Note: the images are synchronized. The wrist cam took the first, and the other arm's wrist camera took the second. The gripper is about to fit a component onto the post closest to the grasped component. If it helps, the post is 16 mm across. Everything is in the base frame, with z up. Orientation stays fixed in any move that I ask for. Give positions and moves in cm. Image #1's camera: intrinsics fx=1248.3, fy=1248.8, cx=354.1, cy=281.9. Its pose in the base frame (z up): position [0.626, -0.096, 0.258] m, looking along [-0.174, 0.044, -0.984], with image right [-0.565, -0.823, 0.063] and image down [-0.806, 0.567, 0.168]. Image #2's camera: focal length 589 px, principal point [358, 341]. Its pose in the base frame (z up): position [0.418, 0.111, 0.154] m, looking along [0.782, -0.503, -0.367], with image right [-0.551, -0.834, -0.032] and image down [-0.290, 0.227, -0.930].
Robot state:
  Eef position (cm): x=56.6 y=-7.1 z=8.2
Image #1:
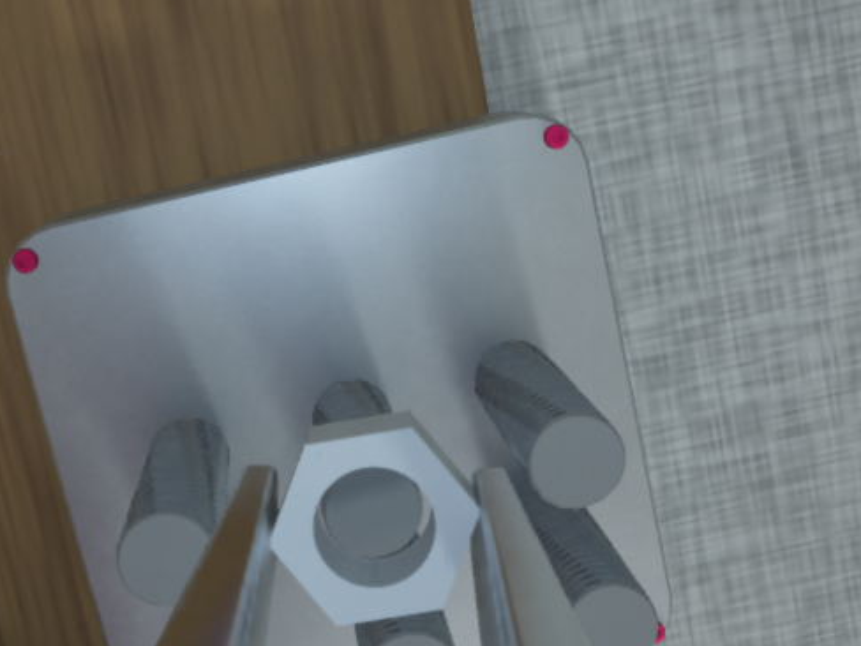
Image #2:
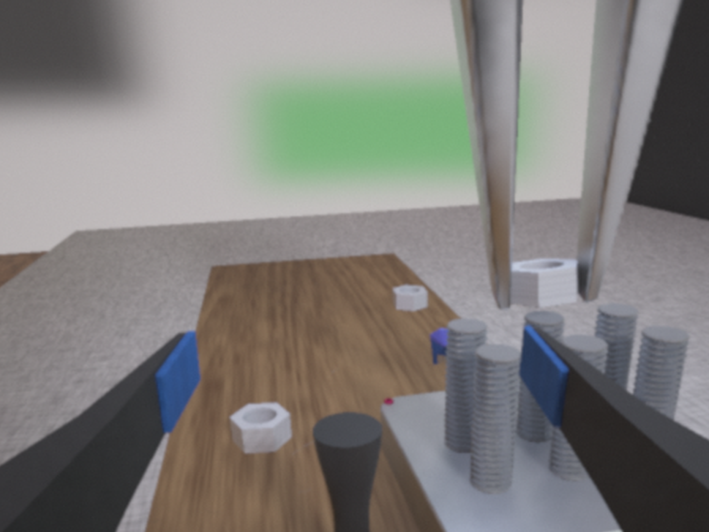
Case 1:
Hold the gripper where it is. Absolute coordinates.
x=56.6 y=-7.1 z=8.2
